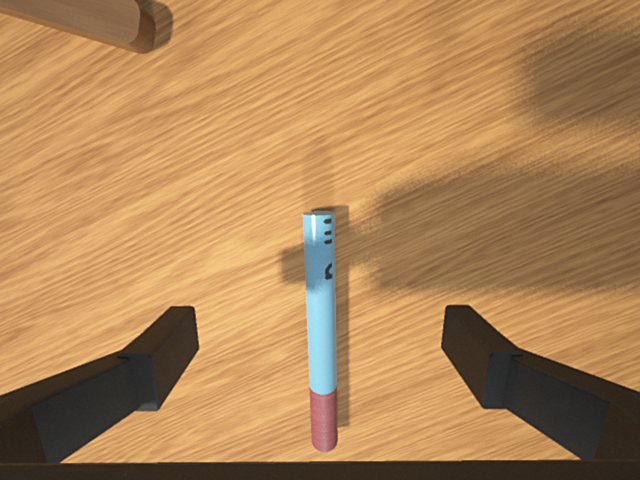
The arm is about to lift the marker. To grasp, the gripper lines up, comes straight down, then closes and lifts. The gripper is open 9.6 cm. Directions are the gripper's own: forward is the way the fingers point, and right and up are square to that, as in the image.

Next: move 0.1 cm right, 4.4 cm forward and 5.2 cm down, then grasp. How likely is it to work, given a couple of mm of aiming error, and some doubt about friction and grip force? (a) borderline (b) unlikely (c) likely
c

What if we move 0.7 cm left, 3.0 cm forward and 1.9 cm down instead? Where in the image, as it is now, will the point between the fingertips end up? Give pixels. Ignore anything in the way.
[305, 330]

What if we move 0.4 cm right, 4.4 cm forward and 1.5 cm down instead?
[327, 309]
